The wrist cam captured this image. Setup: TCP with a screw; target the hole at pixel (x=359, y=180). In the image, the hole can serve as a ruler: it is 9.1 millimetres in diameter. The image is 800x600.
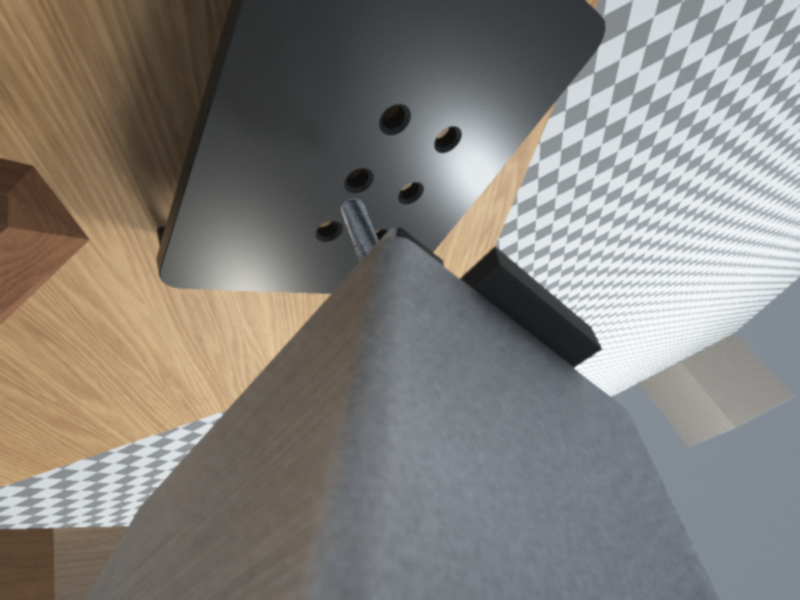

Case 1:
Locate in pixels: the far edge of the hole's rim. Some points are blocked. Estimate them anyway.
[363, 188]
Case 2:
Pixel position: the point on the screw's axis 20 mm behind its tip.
[367, 246]
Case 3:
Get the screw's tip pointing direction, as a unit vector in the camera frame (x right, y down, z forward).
[-0.30, -0.75, 0.59]
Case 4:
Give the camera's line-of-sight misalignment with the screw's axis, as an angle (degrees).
40°
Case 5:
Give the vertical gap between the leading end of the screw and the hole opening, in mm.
19 mm
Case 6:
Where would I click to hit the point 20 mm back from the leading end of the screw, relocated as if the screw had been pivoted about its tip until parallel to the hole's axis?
[374, 248]
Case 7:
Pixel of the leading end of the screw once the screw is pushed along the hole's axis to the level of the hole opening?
[334, 171]
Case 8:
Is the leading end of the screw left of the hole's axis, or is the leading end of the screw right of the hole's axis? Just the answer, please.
left
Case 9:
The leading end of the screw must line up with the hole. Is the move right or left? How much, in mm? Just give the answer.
right, 7 mm
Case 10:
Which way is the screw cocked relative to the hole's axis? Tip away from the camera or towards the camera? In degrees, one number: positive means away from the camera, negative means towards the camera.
7
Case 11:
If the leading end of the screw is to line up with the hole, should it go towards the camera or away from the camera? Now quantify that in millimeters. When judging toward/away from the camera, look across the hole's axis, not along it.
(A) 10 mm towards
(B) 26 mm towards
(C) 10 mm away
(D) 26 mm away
C
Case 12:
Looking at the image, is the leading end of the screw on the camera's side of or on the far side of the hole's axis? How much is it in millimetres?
camera's side, 10 mm
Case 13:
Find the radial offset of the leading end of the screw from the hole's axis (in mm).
12 mm
